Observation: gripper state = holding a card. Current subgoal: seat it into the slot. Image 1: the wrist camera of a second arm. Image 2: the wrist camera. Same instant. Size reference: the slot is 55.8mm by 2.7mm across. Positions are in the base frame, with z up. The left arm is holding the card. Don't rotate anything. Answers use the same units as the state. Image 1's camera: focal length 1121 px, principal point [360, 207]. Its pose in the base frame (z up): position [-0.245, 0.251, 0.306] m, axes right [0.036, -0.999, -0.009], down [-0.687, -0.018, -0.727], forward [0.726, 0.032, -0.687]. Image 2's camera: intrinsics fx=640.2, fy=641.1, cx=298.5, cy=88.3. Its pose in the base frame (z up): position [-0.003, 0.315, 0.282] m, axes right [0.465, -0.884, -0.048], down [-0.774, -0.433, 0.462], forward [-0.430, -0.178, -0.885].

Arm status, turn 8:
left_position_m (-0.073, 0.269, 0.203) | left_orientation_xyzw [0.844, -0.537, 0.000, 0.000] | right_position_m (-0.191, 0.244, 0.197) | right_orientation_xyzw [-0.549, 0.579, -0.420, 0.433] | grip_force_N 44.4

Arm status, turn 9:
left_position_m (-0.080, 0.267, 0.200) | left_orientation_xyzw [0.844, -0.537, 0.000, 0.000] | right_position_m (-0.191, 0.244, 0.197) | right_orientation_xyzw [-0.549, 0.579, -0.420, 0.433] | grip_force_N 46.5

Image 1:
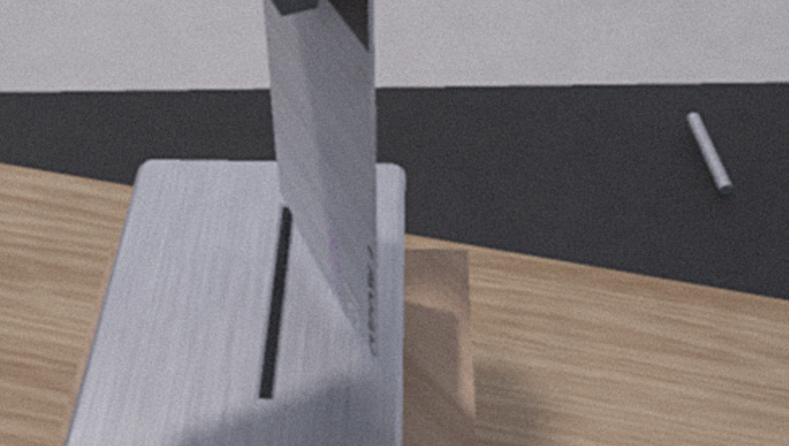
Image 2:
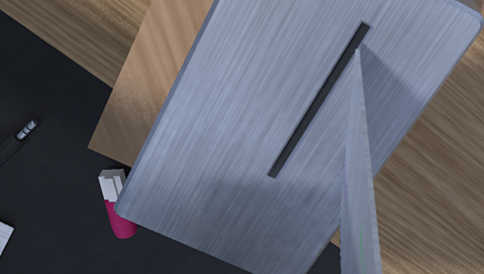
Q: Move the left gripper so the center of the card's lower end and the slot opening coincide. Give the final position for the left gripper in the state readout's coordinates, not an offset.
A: (-0.079, 0.278, 0.191)
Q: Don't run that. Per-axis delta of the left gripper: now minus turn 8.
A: (-0.007, -0.002, -0.003)
